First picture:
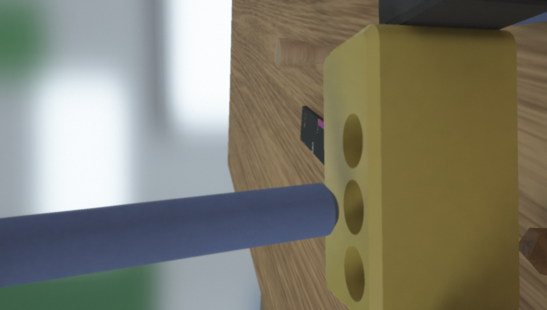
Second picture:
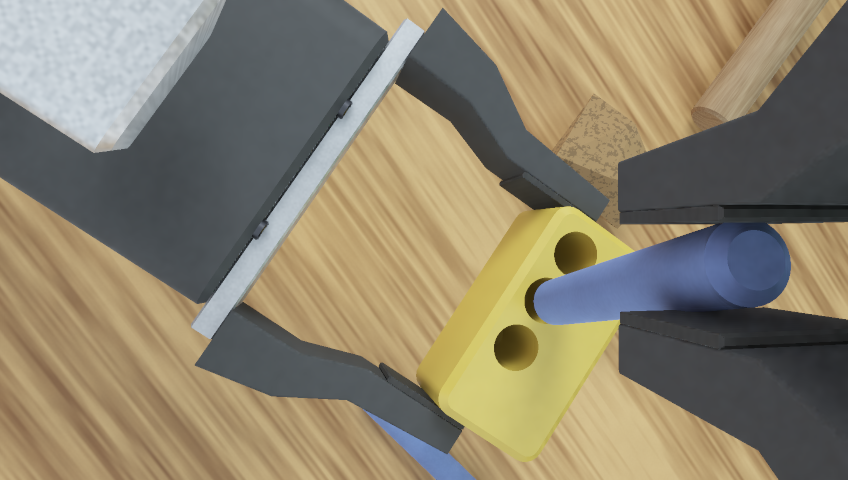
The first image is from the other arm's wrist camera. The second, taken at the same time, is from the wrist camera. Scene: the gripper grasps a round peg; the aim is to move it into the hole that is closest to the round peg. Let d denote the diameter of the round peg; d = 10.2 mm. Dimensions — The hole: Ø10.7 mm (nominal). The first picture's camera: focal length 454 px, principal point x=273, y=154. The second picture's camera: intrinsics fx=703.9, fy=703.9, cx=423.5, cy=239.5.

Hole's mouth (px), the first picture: x=353, y=207
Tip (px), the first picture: x=330, y=208
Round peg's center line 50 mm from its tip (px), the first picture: x=42, y=246
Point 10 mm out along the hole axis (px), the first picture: x=303, y=208
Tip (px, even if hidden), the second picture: x=554, y=302
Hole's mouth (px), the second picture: x=546, y=300
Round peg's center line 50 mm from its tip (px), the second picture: x=640, y=284
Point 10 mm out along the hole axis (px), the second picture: x=563, y=304
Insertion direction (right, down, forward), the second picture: [-0.19, -0.01, 0.98]
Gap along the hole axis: 4.6 mm
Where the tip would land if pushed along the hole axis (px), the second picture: x=546, y=300
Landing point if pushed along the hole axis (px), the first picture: x=352, y=207
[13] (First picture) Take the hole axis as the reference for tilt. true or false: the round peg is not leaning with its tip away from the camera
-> false
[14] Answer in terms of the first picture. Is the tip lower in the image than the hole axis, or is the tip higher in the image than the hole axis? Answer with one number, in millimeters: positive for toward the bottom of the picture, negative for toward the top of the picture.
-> 0.0
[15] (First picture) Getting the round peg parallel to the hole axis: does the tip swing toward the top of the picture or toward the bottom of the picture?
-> Down
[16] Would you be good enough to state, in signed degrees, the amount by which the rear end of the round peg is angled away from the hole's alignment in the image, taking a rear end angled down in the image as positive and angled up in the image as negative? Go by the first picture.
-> +5°
